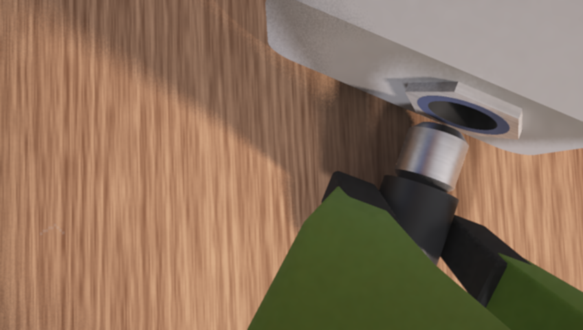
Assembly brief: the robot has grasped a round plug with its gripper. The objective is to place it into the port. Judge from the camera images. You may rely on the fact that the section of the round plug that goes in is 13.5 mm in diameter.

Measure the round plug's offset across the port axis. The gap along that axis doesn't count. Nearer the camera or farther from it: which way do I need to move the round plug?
Nearer the camera.

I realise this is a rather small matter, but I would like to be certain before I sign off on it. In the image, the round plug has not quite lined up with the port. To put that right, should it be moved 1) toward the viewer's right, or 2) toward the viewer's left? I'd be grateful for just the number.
1

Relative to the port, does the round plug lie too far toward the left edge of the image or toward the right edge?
It lies too far toward the left edge.

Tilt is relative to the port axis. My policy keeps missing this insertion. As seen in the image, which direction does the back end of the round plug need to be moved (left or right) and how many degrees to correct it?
Left, 2 degrees

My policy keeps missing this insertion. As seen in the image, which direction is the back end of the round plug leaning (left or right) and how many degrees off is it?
Right, 2 degrees

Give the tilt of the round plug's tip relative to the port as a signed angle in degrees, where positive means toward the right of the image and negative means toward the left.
-2°
